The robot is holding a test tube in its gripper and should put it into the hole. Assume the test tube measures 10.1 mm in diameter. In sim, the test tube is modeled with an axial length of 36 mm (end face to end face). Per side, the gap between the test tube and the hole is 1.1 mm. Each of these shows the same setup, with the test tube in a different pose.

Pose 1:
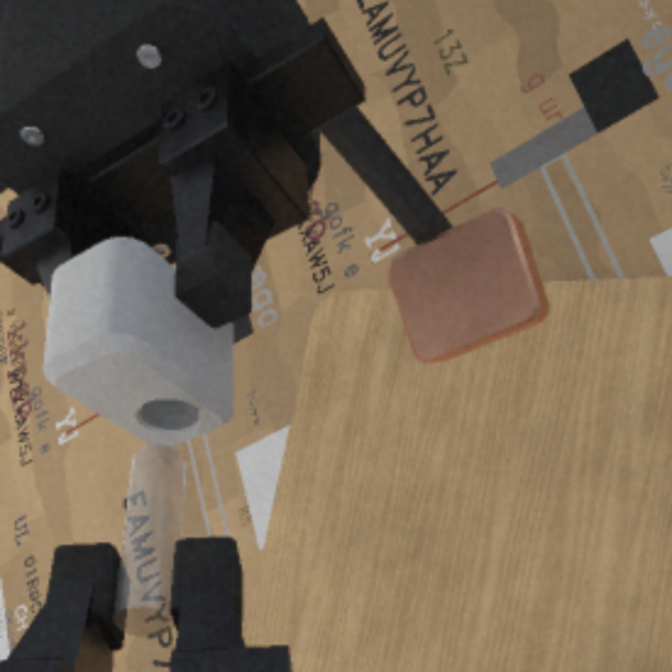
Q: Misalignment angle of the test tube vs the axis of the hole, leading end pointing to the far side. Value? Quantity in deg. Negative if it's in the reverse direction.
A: +12
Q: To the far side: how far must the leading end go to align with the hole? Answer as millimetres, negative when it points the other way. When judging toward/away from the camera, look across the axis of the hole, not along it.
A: +7

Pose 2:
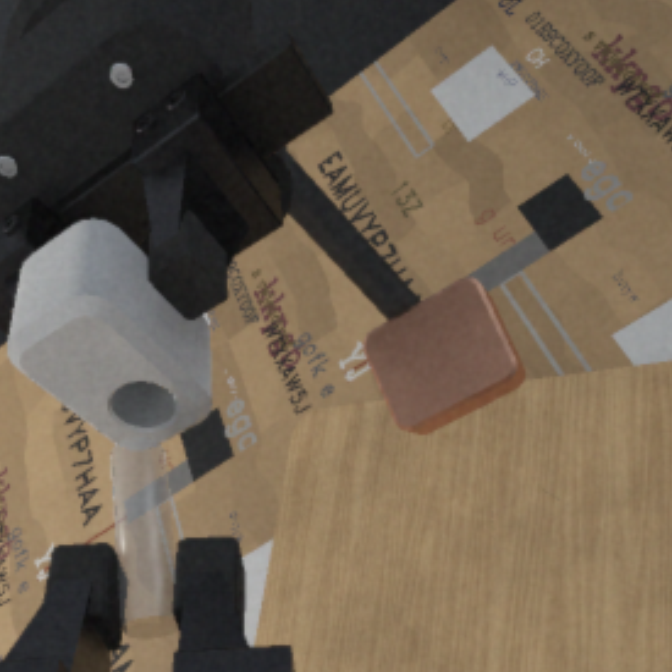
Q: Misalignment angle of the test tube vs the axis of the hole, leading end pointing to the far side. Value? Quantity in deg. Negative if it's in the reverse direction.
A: -8
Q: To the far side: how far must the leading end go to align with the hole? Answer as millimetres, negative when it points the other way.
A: -1

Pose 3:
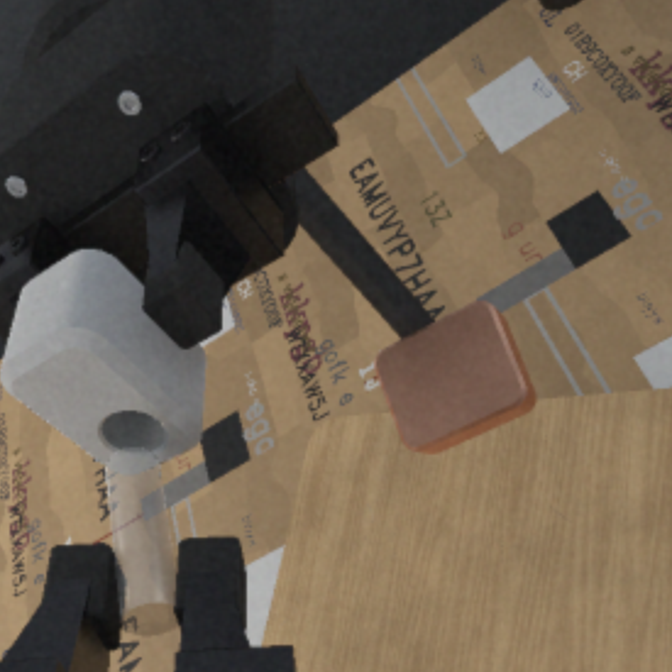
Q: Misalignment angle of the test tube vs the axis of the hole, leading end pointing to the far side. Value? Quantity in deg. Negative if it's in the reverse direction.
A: +4
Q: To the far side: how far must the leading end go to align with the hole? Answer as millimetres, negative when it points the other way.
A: 0

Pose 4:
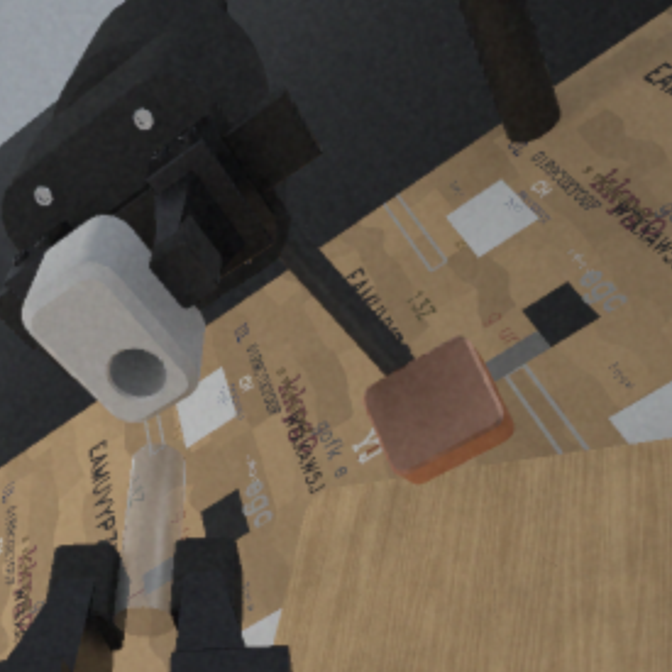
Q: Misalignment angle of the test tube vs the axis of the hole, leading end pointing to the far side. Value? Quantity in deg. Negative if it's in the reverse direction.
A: -10
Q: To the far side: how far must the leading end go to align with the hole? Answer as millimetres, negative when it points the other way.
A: +3

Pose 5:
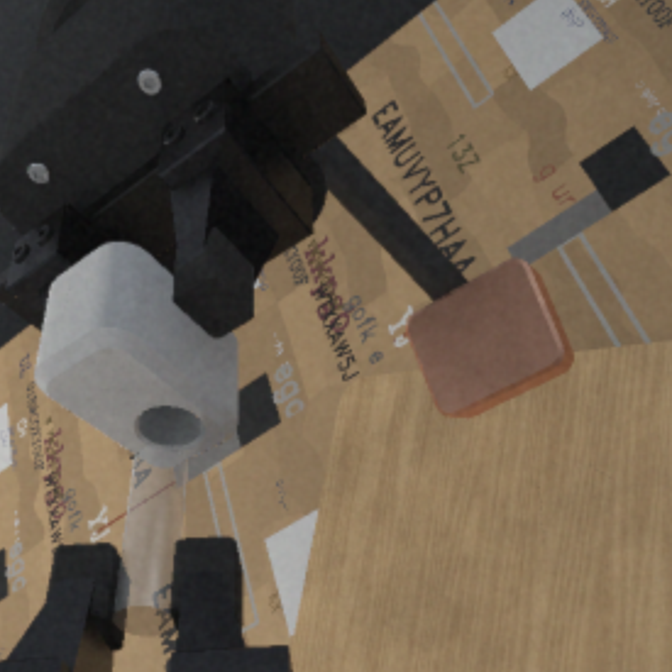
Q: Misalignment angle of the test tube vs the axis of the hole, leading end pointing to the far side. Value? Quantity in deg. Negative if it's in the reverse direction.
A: +4
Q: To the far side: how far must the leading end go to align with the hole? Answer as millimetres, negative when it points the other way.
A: -1

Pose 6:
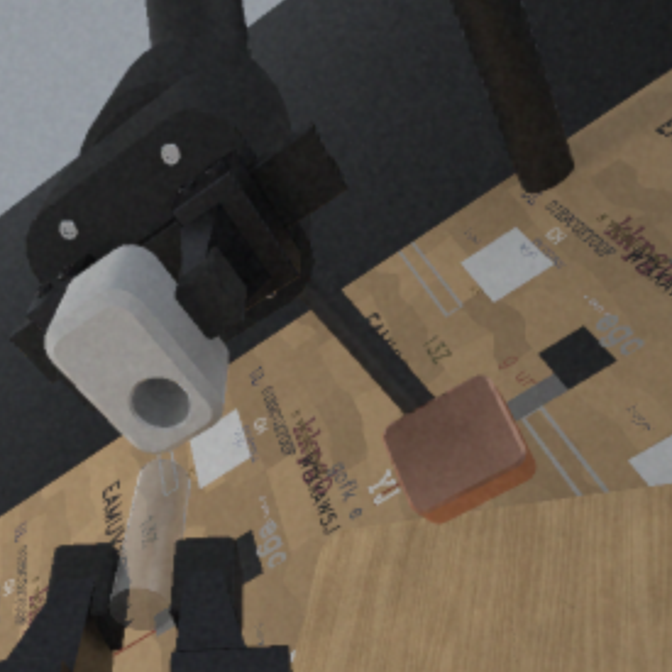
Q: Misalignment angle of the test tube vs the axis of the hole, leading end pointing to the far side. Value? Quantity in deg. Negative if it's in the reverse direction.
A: 0
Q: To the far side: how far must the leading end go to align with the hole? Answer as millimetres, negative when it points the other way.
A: -3
